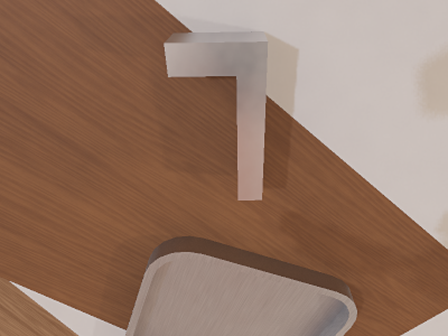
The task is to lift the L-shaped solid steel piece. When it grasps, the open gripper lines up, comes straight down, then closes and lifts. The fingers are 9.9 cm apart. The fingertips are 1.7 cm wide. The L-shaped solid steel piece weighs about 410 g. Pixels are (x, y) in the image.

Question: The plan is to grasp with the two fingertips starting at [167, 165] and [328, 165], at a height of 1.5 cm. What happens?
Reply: It's held firmly, and lifts cleanly.
